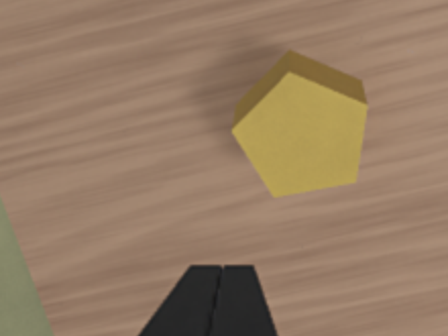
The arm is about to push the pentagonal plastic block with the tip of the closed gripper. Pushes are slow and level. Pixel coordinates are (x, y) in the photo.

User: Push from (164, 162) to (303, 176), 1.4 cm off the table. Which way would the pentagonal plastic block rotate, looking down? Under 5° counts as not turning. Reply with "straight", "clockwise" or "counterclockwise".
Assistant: counterclockwise
